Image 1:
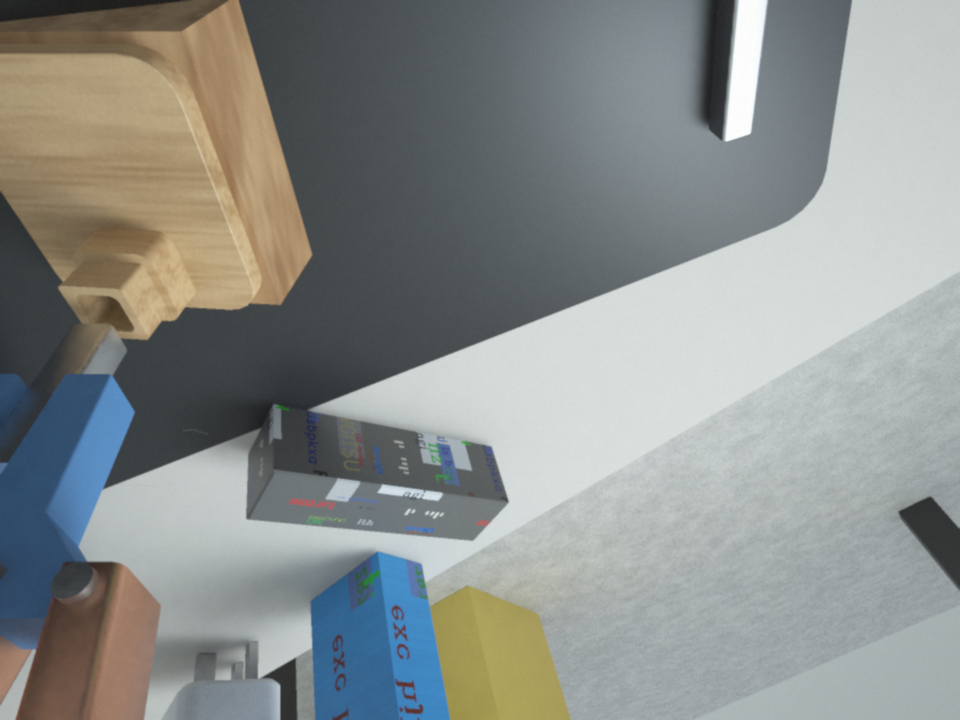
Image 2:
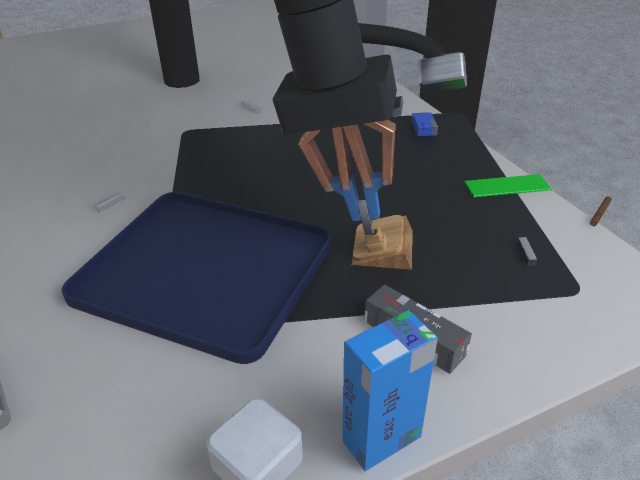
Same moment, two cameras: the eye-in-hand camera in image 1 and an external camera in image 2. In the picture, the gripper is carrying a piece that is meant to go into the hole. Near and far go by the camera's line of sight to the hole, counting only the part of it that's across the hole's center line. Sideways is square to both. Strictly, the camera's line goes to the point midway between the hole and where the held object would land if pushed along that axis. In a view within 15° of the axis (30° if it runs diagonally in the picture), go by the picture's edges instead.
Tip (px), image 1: [100, 338]
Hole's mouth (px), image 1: [104, 313]
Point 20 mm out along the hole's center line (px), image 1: [37, 393]
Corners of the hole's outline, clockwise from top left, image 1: [71, 294], [115, 296], [136, 331], [95, 329]
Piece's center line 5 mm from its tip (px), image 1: [88, 357]
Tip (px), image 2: [369, 232]
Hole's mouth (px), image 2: [371, 232]
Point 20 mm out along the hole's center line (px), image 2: [364, 214]
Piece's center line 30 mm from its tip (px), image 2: [362, 203]
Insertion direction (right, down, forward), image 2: [0.37, 0.76, 0.54]
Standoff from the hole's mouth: 3.2 mm
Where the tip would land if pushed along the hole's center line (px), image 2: [370, 234]
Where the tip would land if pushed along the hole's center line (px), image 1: [109, 326]

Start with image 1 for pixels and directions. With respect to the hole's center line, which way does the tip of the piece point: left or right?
Left

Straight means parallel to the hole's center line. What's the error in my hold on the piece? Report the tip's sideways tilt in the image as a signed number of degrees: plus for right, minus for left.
-5°

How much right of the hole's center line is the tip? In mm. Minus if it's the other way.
2.1

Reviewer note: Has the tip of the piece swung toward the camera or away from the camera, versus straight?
The tip has swung 6° away from the camera.

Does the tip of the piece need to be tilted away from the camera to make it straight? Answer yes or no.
no

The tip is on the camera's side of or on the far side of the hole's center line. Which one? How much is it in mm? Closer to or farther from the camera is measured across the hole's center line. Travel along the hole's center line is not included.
Far side, 2.8 mm

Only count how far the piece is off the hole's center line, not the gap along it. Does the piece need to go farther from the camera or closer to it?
Closer to the camera, by 2.8 mm.
